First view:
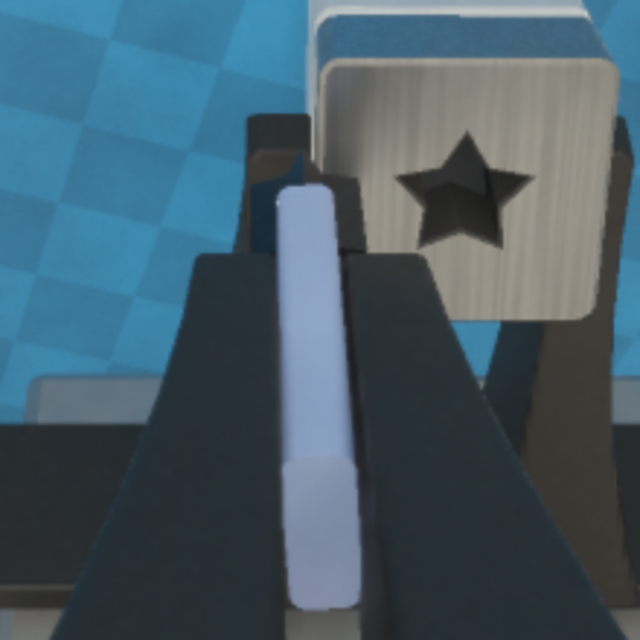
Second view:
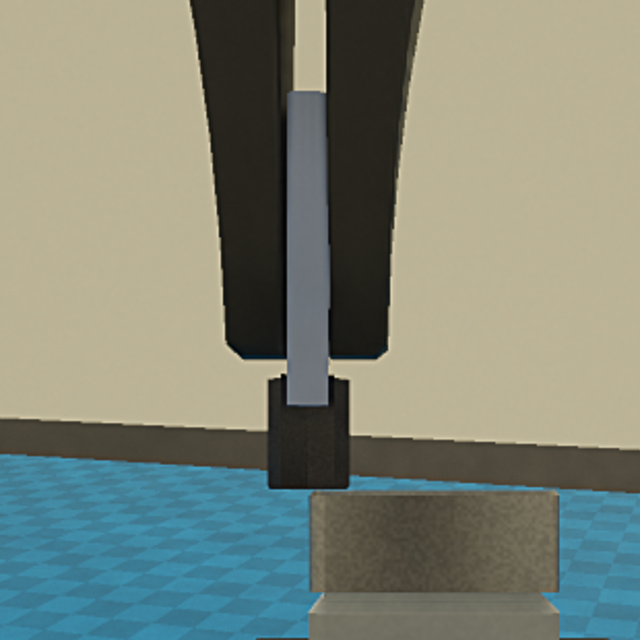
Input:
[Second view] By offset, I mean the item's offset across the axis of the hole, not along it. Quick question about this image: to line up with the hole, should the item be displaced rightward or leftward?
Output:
It should be displaced rightward.
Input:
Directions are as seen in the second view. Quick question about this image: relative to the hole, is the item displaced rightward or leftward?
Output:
It's displaced leftward.
